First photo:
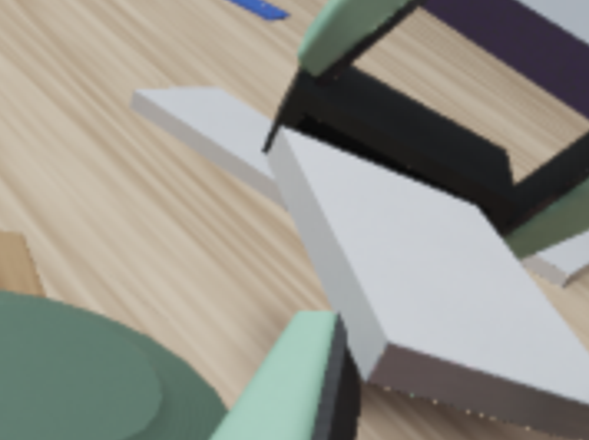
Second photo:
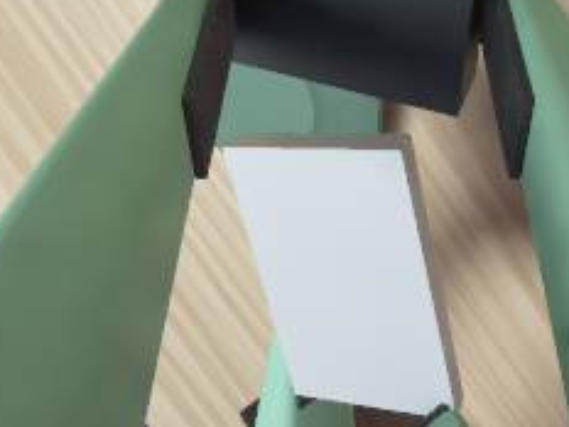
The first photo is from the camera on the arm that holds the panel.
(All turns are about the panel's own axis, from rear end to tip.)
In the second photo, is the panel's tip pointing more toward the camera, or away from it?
Toward

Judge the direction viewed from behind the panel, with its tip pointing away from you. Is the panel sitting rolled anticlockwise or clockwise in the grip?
Clockwise

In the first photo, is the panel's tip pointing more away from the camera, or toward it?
Away
